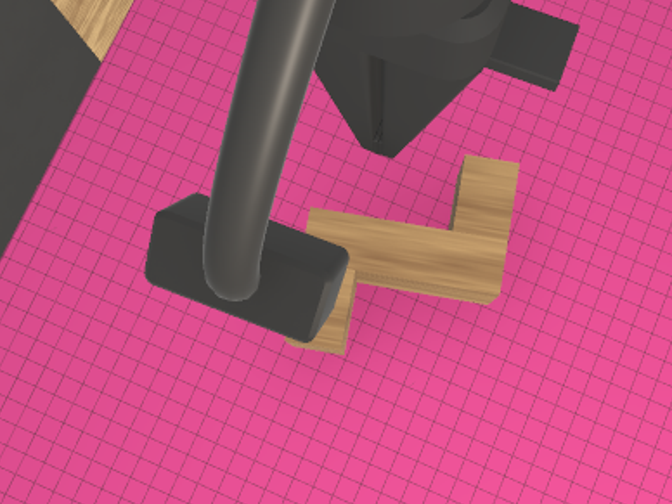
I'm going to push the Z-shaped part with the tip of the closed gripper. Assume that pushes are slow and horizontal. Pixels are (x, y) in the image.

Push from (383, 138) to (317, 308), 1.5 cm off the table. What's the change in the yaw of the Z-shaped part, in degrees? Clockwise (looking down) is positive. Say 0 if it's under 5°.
-42
